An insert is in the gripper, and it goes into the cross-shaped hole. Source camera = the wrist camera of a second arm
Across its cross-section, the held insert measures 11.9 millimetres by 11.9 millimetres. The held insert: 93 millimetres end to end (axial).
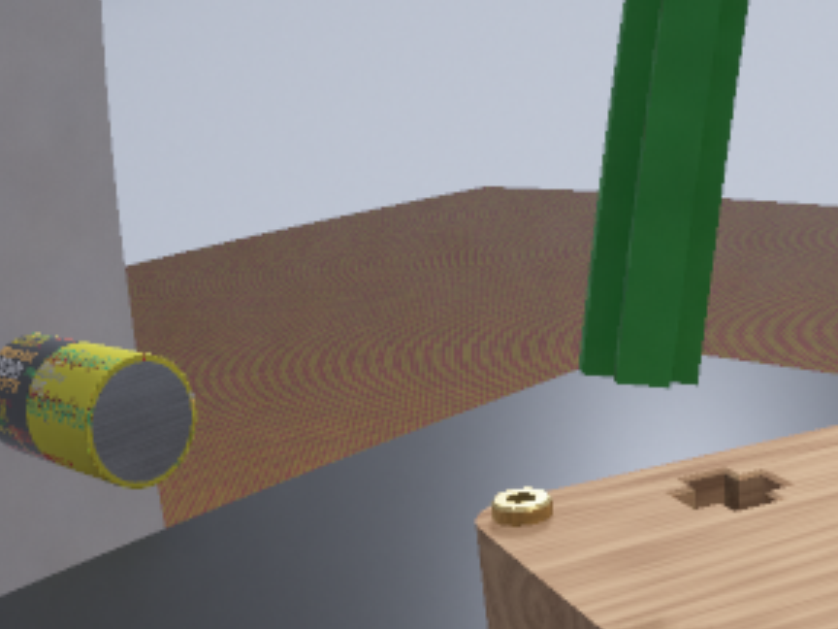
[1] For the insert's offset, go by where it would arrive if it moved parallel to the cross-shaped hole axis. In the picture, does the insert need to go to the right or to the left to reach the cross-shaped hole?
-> It needs to go to the right.

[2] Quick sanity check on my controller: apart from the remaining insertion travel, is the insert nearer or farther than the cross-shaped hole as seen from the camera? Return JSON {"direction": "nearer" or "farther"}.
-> {"direction": "nearer"}

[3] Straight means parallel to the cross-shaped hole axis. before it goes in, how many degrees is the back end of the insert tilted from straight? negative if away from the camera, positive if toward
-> -5°

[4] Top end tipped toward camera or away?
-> away

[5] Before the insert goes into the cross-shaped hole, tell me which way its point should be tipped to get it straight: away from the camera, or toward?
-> Away

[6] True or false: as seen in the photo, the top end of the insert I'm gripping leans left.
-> False

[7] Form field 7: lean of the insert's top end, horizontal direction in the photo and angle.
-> Right, 9°

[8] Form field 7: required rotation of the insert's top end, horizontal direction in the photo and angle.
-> Left, 9°
